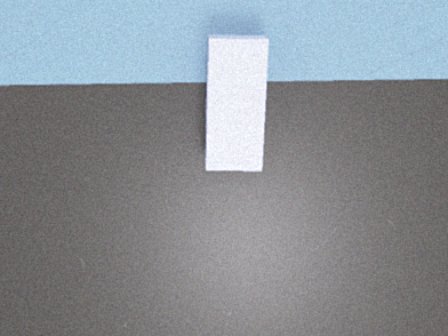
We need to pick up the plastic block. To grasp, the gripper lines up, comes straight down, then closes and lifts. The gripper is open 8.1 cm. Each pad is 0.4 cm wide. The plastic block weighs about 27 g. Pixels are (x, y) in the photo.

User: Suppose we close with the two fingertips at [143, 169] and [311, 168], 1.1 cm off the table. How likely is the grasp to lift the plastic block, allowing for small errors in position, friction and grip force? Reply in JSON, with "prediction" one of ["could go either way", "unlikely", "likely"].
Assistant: {"prediction": "could go either way"}
